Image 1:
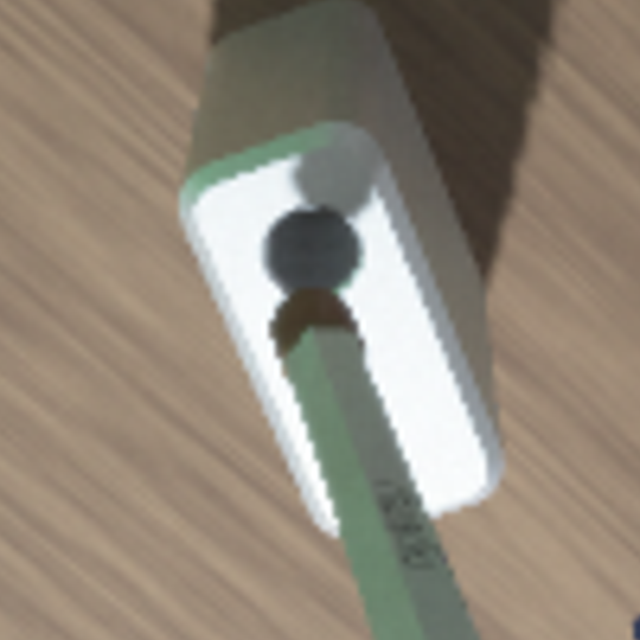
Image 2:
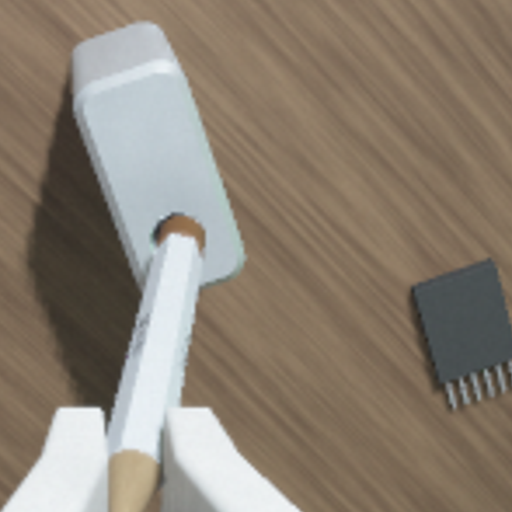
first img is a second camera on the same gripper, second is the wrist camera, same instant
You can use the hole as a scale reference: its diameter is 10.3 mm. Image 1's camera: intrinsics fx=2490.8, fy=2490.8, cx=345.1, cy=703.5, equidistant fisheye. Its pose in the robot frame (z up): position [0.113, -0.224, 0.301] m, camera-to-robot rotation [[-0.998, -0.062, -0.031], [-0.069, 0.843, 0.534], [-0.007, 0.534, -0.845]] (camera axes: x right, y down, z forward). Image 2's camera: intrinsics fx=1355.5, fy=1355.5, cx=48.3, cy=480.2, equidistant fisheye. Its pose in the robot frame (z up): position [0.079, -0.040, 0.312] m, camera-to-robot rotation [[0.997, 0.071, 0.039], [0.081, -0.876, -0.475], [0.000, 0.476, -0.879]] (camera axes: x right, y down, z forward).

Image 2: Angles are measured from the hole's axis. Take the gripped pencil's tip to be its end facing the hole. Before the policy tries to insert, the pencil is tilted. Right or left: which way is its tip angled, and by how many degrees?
Right, 9 degrees
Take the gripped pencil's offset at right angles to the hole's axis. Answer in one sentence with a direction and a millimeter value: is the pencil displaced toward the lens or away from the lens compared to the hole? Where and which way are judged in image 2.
It is displaced 4 mm toward the lens.
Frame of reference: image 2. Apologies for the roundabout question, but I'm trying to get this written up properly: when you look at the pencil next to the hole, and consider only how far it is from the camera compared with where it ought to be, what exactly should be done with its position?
Move it farther from the camera
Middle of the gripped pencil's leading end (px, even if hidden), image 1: [310, 323]
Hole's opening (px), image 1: [312, 252]
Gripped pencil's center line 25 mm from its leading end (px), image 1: [346, 420]
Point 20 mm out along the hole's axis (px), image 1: [308, 326]
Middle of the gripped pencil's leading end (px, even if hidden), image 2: [182, 235]
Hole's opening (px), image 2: [177, 239]
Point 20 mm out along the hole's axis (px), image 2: [186, 272]
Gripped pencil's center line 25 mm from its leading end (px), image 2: [173, 281]
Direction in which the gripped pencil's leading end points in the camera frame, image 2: [0.16, -0.49, 0.86]
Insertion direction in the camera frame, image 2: [0.00, -0.48, 0.88]
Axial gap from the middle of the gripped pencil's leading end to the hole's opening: 10 mm
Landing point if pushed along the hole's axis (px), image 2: [178, 220]
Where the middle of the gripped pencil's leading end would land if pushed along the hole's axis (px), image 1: [312, 286]
